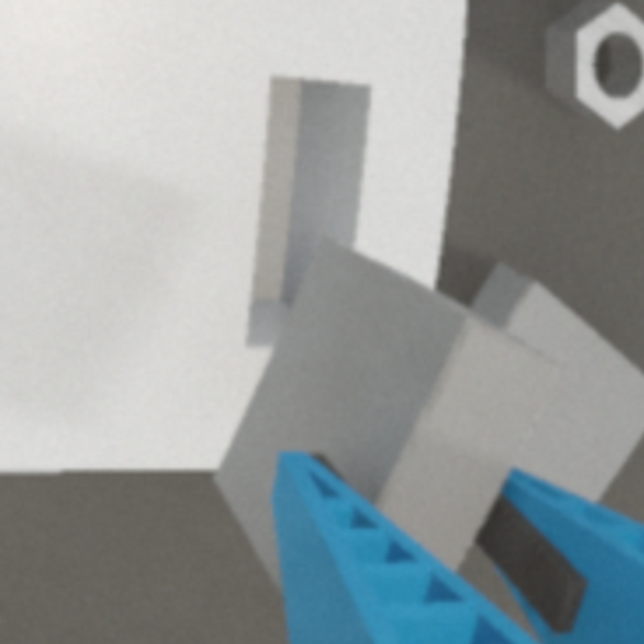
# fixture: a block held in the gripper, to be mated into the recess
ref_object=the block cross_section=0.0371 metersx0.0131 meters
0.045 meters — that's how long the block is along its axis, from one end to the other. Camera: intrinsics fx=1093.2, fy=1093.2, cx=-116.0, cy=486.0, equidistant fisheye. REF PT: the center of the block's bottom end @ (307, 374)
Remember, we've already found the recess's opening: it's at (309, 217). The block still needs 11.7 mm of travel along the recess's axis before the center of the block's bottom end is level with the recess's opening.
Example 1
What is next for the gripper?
Tilt the block's rear end 4 deg right and 3 deg toward the bottom of the picture, pivoting on its leading end. Turn it 19 deg counterclockwise, as seen from its rear end. Shift the block 3 mm right and 20 mm toward the top of the picture. Then push it straight in.
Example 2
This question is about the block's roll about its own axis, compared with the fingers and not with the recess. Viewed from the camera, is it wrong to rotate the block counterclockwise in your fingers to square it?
No
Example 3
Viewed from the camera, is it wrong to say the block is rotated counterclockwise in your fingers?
Yes
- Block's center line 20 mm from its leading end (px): (357, 423)
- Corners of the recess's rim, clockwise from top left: (269, 74), (372, 85), (341, 350), (244, 347)
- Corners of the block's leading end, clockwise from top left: (323, 240), (394, 273), (288, 499), (218, 473)
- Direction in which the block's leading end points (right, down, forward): [0.04, -0.39, 0.92]
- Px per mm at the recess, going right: 6.3
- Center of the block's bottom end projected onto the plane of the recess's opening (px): (278, 346)
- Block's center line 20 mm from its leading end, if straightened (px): (365, 430)
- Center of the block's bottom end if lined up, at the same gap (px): (342, 236)
